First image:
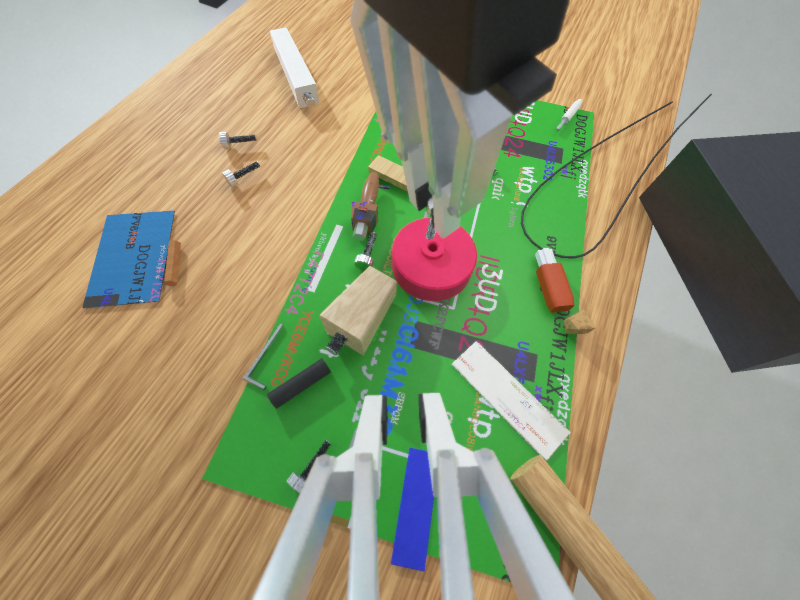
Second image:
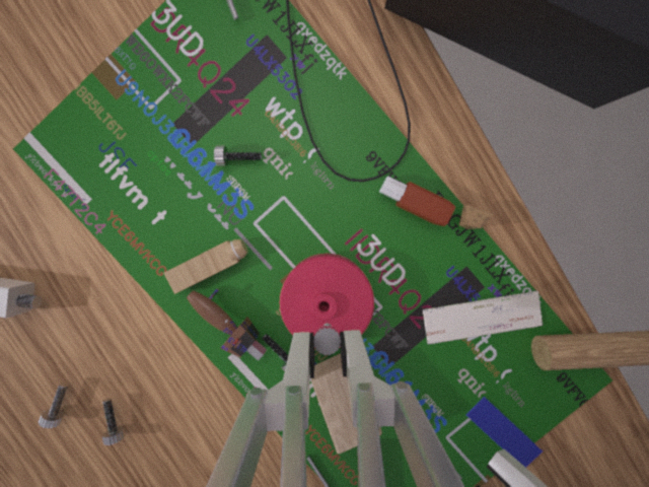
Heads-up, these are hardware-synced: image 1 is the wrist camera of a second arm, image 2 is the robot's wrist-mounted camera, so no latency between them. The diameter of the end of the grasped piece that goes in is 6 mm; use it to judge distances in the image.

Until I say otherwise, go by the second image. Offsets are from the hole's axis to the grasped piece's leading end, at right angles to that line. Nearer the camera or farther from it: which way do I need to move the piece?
Nearer the camera.
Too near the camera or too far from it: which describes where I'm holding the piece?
Too far from it.
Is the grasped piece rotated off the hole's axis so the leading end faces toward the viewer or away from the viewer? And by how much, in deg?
Away, 5 degrees
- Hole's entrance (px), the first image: (433, 246)
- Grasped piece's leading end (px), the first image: (429, 236)
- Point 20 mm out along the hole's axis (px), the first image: (436, 230)
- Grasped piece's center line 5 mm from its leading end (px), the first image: (431, 231)
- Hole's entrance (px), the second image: (324, 307)
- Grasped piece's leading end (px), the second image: (327, 327)
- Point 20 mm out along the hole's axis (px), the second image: (324, 315)
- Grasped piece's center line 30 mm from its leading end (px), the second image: (327, 340)
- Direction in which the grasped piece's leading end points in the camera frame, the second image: [0.01, 0.02, 1.00]
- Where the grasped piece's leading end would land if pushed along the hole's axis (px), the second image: (327, 317)
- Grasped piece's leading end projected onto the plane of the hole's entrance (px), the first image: (426, 253)
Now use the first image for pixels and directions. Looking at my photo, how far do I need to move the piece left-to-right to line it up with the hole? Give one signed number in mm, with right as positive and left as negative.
+4 mm
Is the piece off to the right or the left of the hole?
It's off to the left.
